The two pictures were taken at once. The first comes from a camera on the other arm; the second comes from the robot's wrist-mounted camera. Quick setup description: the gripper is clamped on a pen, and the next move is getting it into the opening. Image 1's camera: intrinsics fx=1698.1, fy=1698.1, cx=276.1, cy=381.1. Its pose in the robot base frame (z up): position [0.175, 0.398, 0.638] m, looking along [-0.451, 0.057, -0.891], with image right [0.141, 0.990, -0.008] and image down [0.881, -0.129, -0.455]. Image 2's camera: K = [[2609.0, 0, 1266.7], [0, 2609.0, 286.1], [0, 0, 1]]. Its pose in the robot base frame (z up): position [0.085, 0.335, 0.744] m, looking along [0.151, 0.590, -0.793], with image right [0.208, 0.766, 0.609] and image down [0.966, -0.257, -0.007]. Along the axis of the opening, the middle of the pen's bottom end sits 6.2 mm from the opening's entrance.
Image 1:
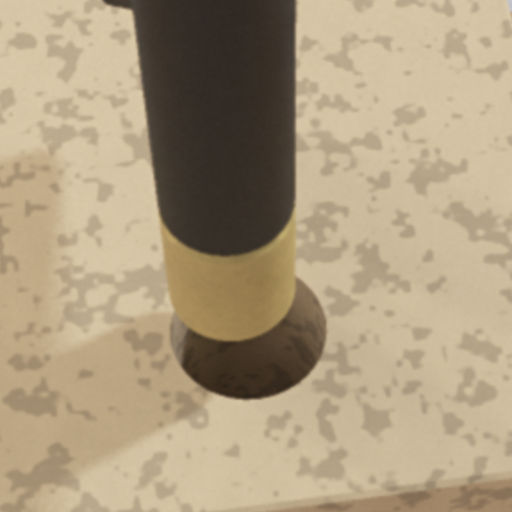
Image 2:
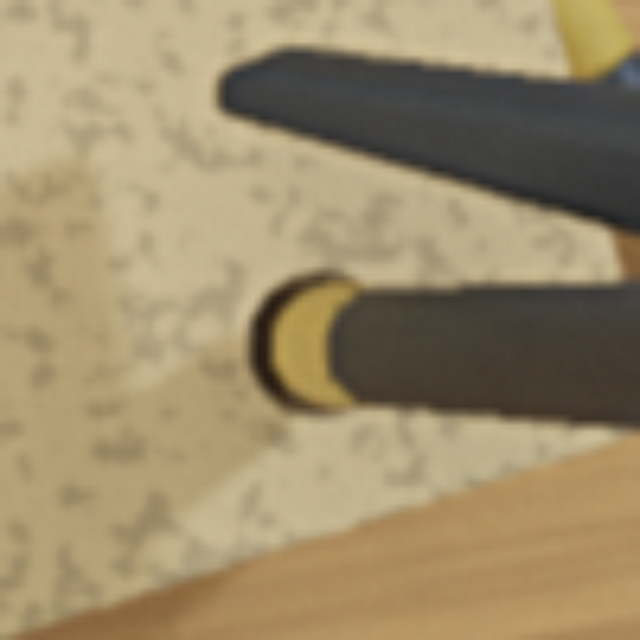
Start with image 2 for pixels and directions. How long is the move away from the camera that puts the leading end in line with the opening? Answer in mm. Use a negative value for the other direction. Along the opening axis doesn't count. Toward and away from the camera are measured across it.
1.2

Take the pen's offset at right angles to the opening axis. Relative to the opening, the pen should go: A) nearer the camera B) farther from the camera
B

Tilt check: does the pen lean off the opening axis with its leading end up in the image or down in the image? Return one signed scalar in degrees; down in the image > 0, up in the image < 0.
0
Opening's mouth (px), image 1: (248, 329)
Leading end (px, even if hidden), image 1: (232, 291)
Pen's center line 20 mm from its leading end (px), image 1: (223, 146)
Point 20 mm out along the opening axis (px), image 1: (242, 196)
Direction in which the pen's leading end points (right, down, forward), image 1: [0.01, 0.45, 0.89]
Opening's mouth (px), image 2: (322, 344)
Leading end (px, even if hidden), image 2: (331, 345)
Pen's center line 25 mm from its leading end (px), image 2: (436, 349)
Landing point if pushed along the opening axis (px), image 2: (308, 344)
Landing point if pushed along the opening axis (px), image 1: (234, 328)
